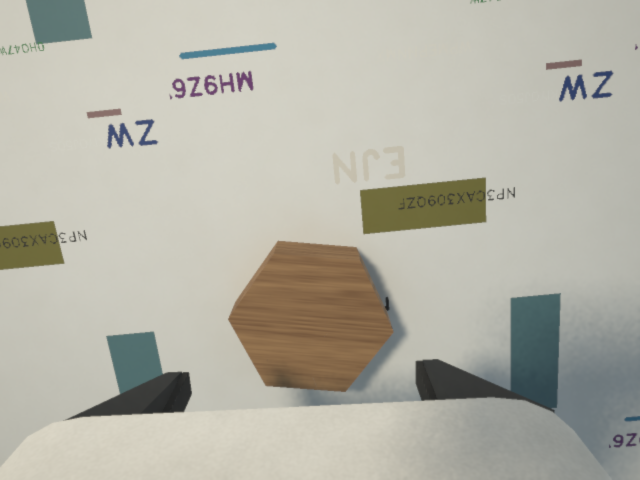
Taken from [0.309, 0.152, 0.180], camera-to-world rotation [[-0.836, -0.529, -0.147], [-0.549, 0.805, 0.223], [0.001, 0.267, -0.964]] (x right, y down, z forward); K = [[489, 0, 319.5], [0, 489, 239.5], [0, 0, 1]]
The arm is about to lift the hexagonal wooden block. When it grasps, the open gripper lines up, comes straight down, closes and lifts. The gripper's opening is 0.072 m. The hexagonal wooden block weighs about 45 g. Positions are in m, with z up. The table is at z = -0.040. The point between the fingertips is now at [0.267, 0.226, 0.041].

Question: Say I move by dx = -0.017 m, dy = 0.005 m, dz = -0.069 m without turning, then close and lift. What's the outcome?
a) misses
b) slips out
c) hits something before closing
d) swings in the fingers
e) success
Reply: c

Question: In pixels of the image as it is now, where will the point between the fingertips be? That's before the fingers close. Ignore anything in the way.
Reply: [332, 323]
